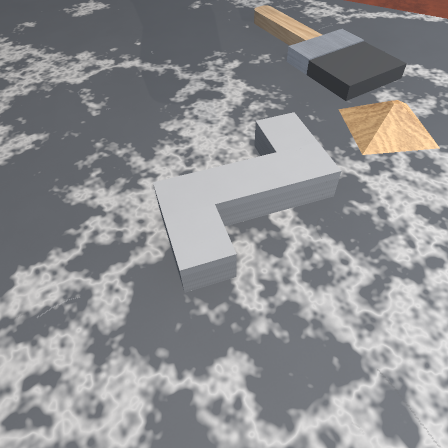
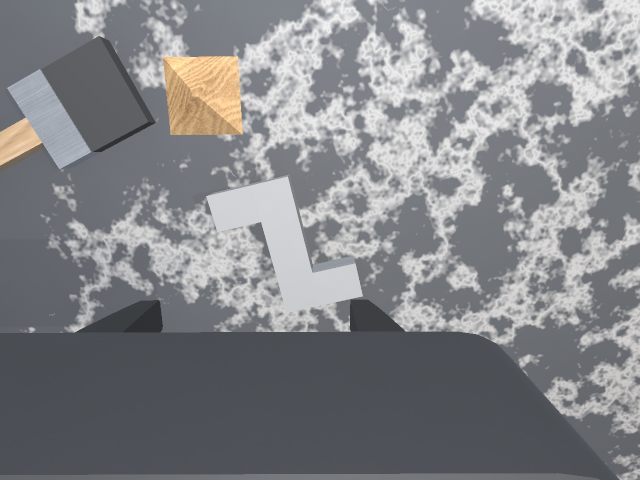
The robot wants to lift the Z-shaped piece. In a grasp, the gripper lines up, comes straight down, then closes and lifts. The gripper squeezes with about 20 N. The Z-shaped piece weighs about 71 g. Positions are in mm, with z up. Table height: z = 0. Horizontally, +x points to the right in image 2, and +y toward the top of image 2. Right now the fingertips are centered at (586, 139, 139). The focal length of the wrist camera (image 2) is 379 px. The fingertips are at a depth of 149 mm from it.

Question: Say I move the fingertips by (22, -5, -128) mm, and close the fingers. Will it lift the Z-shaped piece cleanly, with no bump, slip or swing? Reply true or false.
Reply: true

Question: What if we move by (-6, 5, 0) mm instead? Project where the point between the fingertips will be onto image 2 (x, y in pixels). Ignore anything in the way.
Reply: (239, 301)
